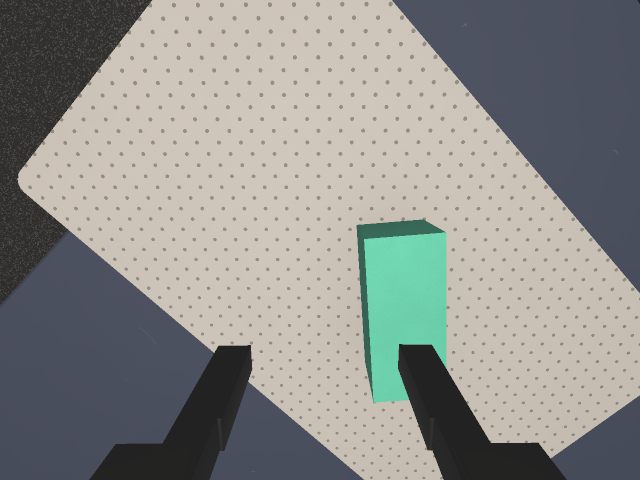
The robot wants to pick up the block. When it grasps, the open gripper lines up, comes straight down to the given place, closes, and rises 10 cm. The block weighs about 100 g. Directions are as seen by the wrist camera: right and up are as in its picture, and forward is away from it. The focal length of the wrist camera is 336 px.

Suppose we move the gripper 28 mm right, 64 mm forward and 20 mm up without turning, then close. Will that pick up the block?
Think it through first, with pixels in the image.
Open fingertips: (322, 282) and (421, 281)
Their height above the table: 4 mm
Way in: a finger hits the block at (446, 295).
Answer: No
